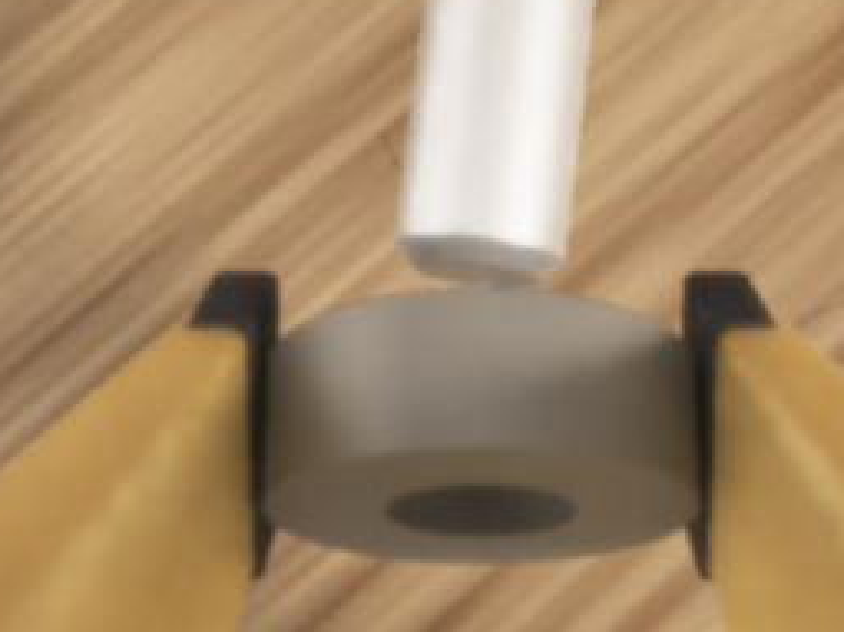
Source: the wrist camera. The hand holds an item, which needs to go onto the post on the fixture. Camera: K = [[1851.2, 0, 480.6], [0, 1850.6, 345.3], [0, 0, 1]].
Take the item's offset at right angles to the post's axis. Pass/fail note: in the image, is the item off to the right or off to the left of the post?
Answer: Off to the right
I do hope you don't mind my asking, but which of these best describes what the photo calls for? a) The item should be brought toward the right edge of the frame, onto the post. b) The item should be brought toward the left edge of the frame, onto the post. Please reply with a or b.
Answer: b
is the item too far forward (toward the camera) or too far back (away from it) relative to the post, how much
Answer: too far back, 2.8 mm
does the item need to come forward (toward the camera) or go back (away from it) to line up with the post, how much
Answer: forward, 2.8 mm
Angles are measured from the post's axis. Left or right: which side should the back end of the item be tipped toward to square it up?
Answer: Left
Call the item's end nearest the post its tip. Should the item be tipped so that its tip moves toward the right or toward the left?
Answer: Its tip should move toward the right.
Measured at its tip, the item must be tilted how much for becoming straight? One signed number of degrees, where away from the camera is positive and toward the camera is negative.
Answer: -12°
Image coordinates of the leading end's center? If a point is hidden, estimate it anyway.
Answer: [481, 366]
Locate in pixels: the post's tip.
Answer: [476, 274]
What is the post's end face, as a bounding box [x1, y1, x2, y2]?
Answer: [413, 259, 539, 287]
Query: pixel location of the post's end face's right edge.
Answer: [539, 281]
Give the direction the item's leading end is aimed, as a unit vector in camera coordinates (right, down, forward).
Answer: [0.00, -0.94, 0.35]
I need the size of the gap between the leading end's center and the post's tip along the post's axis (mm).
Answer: 6.0 mm
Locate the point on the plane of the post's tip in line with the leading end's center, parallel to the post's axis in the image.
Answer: [491, 283]
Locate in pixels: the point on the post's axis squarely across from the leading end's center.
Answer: [465, 358]
